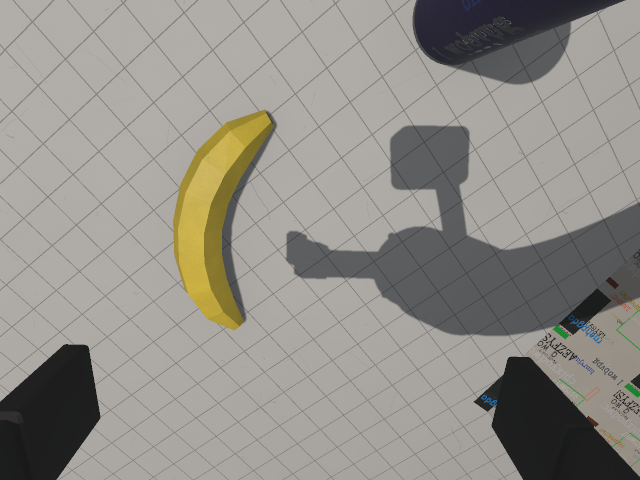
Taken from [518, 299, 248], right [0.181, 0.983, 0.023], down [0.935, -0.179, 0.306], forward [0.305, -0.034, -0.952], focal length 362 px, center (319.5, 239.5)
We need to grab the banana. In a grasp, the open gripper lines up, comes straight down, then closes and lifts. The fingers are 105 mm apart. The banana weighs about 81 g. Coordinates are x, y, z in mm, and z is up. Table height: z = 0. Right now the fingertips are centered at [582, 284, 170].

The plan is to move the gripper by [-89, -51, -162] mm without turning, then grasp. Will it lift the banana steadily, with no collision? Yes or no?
No

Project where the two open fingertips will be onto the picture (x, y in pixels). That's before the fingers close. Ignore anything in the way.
[112, 98] and [284, 107]

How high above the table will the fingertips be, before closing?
8 mm

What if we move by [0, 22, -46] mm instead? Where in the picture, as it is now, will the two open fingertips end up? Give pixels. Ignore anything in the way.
[221, 289] and [496, 298]
